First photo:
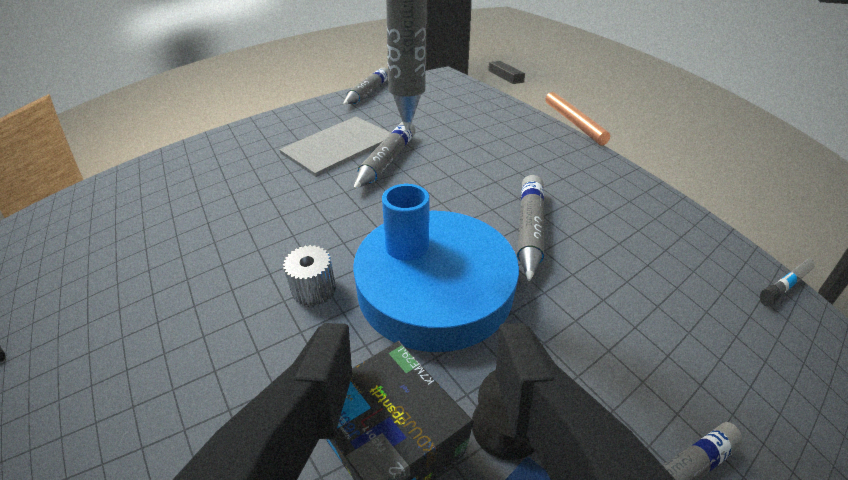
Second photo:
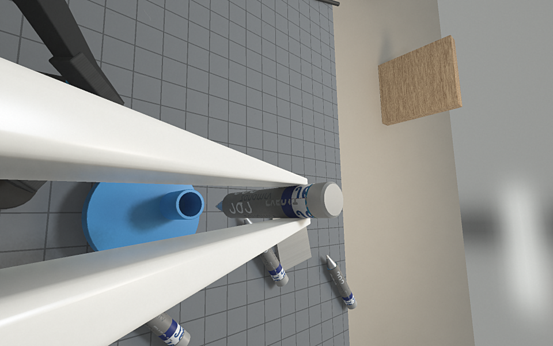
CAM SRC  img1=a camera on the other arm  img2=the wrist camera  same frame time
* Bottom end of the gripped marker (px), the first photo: (407, 129)
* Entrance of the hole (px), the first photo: (405, 196)
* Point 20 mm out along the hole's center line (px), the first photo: (404, 160)
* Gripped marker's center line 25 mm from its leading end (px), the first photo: (406, 76)
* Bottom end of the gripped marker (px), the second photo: (216, 206)
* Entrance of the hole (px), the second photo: (190, 204)
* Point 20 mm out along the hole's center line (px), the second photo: (203, 203)
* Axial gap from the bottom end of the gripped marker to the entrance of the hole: 33.7 mm
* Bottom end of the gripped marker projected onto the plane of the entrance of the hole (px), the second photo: (192, 208)
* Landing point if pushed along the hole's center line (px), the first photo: (408, 192)
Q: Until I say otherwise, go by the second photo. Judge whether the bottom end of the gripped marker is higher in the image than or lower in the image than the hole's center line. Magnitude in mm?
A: Lower, 2.9 mm
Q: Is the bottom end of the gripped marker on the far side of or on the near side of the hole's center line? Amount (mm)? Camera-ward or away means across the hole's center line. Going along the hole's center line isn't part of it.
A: Far side, 1.7 mm
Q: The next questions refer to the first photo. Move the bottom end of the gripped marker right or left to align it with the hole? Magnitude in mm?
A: Left, 1.3 mm
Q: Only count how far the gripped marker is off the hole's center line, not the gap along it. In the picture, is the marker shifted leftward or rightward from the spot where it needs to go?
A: It's shifted rightward.
